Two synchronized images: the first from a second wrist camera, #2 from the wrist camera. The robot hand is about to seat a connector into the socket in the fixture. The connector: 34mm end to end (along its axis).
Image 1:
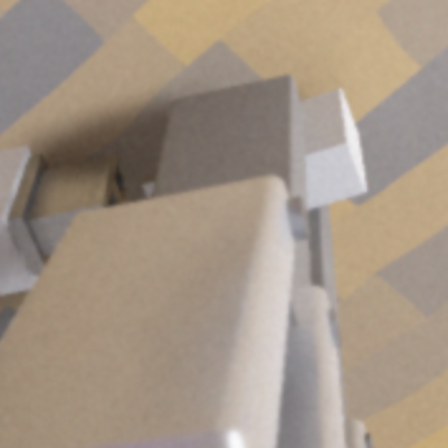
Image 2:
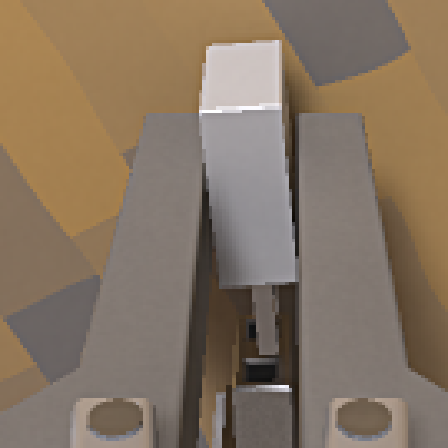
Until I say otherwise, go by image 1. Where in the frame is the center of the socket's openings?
(117, 195)
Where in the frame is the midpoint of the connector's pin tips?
(143, 200)
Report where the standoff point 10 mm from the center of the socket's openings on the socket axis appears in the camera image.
(178, 182)
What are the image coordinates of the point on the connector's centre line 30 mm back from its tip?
(326, 146)
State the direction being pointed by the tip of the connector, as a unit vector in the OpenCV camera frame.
[-0.95, 0.31, 0.09]
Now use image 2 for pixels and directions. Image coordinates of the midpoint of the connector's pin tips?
(269, 328)
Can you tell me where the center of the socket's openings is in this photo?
(262, 348)
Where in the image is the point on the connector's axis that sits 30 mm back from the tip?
(245, 107)
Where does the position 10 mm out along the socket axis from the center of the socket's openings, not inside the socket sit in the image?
(259, 279)
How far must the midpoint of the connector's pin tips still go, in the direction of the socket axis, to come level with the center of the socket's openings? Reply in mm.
4 mm
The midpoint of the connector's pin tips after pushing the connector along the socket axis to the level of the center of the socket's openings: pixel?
(270, 356)
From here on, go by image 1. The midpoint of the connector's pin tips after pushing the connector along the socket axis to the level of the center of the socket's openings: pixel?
(118, 206)
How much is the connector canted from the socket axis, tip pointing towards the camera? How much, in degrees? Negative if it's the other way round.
-1
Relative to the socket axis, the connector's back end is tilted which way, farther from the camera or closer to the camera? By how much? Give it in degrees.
closer, 1 degree
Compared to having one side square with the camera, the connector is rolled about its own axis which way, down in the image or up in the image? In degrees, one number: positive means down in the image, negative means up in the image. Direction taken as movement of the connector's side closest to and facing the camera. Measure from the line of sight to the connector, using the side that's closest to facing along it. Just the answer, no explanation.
30
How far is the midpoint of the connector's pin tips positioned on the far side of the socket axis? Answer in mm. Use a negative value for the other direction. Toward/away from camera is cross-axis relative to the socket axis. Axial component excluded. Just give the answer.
-1
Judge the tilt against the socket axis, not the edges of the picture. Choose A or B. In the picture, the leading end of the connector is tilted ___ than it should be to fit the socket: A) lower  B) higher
A
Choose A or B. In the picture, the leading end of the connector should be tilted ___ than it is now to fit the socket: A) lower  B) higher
B
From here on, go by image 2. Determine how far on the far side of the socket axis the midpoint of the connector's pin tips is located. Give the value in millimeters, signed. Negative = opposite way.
-2
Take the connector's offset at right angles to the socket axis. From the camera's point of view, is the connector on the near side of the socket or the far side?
The near side.
